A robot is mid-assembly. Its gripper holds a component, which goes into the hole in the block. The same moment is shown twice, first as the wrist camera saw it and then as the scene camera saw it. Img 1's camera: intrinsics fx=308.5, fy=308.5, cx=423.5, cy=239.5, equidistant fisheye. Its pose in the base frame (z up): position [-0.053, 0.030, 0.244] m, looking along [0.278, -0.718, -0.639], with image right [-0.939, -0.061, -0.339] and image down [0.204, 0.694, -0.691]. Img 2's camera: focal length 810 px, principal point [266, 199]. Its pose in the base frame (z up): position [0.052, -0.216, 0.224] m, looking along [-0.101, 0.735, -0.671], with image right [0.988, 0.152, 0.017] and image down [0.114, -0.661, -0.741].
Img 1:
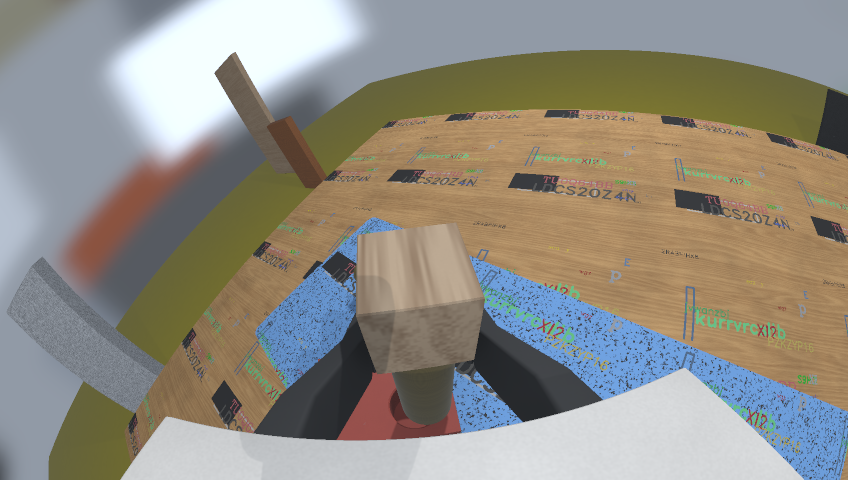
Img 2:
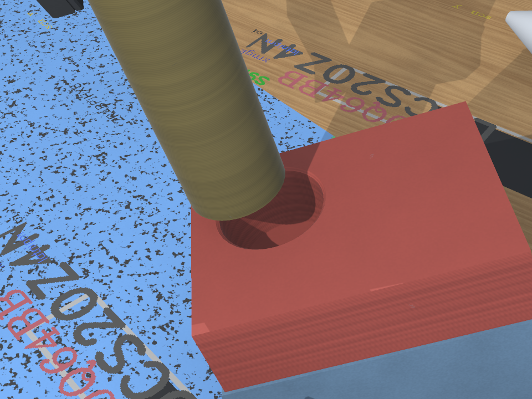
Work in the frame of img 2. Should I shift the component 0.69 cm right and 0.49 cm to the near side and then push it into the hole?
Yes. It's already straight, so go ahead.
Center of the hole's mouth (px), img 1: [414, 404]
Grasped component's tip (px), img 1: [426, 402]
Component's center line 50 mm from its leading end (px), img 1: [423, 369]
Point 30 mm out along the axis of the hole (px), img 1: [411, 387]
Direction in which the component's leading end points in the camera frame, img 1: [0.04, 0.77, 0.64]
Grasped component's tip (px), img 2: [236, 183]
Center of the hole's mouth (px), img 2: [269, 206]
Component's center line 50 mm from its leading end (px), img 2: [179, 54]
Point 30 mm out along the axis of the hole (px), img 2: [240, 135]
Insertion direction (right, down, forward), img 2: [0.29, 0.70, 0.66]
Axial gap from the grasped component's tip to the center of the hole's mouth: 0.98 cm
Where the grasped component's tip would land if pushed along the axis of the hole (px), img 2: [246, 205]
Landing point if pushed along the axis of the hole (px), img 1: [427, 406]
